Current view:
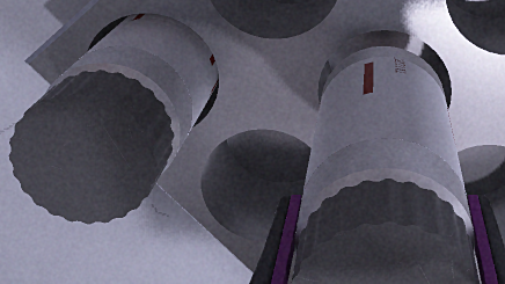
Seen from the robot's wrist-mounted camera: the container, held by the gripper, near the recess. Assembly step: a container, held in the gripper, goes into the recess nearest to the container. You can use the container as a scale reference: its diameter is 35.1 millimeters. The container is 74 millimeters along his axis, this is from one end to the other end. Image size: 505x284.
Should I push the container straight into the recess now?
Yes. It's lined up and straight, so slide it straight in.
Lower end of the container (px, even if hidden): (383, 100)
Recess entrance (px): (384, 93)
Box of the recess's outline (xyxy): [318, 30, 451, 152]
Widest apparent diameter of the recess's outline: 133 px
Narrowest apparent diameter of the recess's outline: 122 px
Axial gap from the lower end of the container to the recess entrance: 5.3 mm
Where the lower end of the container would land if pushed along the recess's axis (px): (383, 91)
